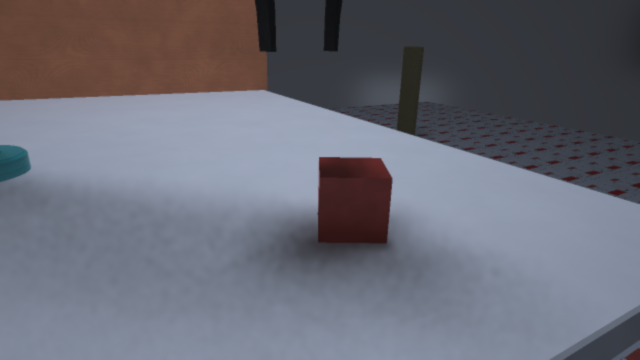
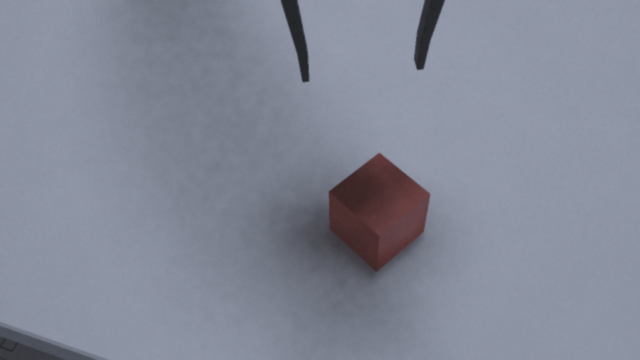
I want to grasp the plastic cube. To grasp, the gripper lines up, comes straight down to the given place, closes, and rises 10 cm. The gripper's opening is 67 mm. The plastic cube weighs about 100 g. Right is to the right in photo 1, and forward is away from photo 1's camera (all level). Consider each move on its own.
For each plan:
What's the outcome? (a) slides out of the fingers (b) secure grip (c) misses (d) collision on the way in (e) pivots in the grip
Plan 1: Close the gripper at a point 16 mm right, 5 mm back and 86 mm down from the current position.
a
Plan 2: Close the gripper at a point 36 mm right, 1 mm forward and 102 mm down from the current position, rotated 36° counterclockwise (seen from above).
d
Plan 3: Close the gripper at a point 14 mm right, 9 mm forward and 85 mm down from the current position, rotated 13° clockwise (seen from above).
a
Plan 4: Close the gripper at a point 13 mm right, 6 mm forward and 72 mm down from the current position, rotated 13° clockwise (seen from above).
c
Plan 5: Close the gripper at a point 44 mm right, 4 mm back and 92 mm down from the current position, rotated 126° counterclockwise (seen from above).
b
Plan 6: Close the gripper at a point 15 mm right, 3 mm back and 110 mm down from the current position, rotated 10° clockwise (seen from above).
a
